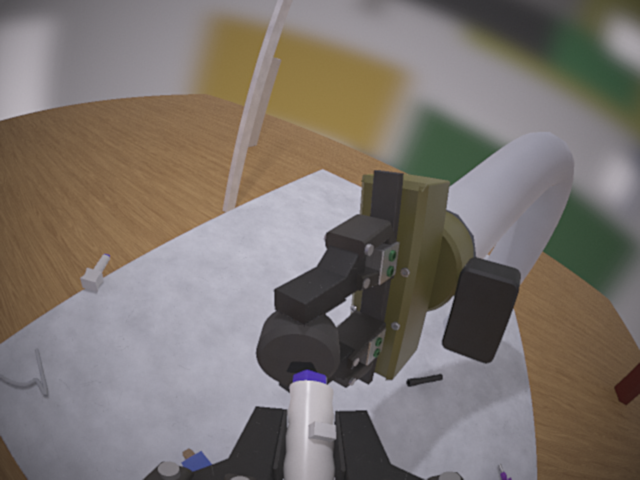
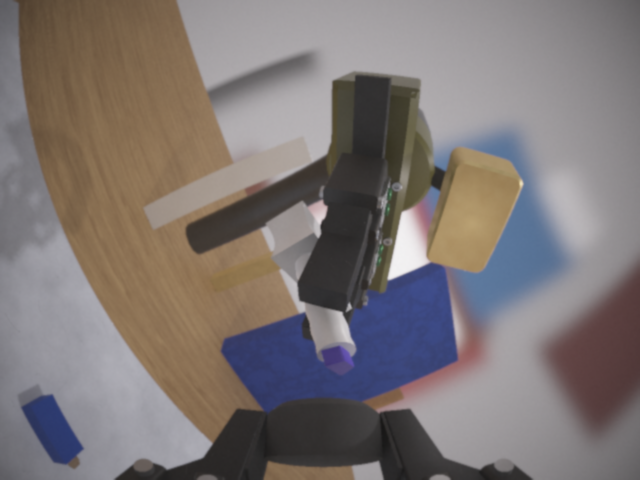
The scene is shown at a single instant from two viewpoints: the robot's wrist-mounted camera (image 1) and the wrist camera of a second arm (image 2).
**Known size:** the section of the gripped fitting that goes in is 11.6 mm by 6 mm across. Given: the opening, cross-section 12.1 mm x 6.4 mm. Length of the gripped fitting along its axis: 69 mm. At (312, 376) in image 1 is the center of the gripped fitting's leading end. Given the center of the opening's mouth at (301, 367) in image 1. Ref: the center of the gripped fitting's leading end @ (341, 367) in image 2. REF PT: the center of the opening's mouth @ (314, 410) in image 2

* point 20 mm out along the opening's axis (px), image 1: (298, 406)
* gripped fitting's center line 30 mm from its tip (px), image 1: (309, 461)
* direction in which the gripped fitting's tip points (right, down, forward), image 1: [0.00, -0.54, 0.84]
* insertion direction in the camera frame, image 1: [-0.01, -0.32, 0.95]
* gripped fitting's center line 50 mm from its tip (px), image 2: (307, 258)
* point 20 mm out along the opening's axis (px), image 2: (315, 353)
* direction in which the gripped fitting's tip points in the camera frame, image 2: [0.24, 0.62, -0.75]
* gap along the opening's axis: 13 mm
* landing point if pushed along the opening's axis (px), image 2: (343, 406)
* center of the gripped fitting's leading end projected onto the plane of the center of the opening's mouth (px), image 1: (313, 352)
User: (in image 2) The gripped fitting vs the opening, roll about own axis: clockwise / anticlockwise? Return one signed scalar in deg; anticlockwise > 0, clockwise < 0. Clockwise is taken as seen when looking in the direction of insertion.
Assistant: -28
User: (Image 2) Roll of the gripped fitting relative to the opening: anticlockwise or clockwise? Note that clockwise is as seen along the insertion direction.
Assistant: clockwise
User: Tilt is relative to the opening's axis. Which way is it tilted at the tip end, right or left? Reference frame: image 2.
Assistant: right
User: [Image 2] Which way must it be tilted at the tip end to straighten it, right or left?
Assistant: left
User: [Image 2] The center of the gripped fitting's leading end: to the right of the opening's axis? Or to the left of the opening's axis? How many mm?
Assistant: right, 8 mm
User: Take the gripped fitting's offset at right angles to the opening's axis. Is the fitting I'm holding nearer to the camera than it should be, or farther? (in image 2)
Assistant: It's nearer than it should be.
